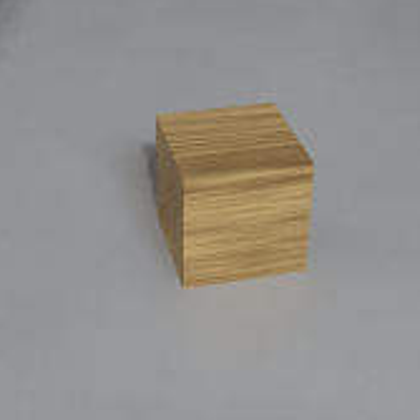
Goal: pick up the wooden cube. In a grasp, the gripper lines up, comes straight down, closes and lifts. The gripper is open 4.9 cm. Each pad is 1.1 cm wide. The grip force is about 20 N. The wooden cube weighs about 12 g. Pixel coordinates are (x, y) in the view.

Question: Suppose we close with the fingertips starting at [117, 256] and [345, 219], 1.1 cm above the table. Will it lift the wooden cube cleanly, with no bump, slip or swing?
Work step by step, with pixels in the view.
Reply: Way in: clear.
The fingers overlap it by 1.6 cm from their tips.
Width at the pads: 2.6 cm
Once gripped, the pads press on it head-on.
Weight: about 12 g
Center of mass: [230, 192], 1.2 cm horizontally from the middle of where it's gripped
The pads can hold that.
Answer: Yes.
